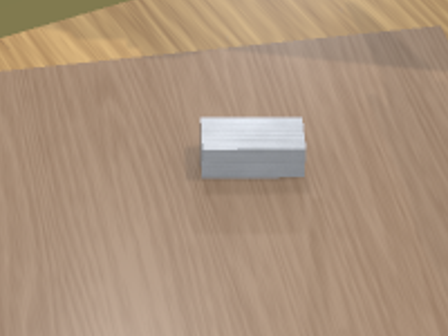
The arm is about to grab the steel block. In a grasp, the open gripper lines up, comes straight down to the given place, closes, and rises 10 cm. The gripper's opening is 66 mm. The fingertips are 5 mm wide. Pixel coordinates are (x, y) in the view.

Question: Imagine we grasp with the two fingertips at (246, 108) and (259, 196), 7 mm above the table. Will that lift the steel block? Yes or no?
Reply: Yes
